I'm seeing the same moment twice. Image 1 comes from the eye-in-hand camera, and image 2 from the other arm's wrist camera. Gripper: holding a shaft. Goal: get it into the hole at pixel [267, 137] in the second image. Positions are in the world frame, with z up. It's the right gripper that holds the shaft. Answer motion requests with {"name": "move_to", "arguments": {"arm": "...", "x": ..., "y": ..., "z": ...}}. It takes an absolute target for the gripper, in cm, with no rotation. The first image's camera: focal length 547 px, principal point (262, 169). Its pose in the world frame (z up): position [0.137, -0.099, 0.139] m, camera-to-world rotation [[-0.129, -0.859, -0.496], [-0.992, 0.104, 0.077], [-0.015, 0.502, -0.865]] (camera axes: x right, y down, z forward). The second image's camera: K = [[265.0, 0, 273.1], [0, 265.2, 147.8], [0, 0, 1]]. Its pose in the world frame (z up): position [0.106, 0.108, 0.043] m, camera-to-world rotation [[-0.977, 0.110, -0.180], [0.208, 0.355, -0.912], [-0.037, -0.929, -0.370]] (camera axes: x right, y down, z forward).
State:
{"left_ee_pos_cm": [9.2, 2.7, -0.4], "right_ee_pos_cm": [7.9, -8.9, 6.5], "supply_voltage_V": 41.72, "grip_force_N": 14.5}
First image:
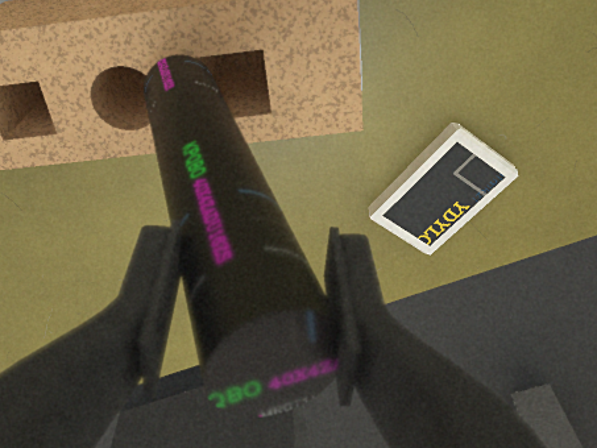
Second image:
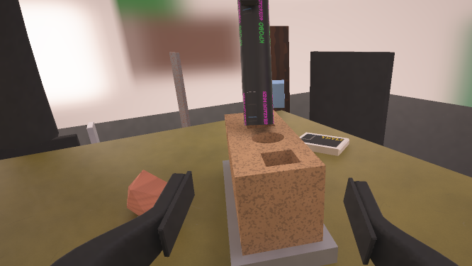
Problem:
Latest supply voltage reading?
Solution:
41.72 V
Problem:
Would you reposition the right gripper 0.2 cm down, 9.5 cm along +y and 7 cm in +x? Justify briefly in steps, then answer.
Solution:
Now at [7.9, -8.9, 6.5]
Move by [7.0, 9.5, -0.2]
x: 7.9 + 7.0 = 14.9
y: -8.9 + 9.5 = 0.6
z: 6.5 - 0.2 = 6.3
=> {"name": "move_to", "arguments": {"arm": "right", "x": 14.9, "y": 0.6, "z": 6.3}}
